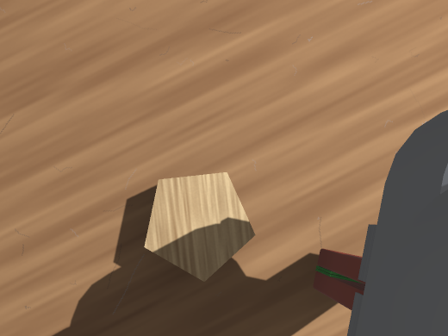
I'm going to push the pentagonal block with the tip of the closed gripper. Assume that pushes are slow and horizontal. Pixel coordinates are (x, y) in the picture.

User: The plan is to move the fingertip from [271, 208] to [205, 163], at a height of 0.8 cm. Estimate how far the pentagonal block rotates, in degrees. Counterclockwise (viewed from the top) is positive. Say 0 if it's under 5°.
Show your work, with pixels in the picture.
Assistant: In the picture, it goes mostly left.
The center of mass is at [197, 222].
The push's line passes above the center of mass.
Pushing left, above the center of mass, turns it counterclockwise.
Answer: 27
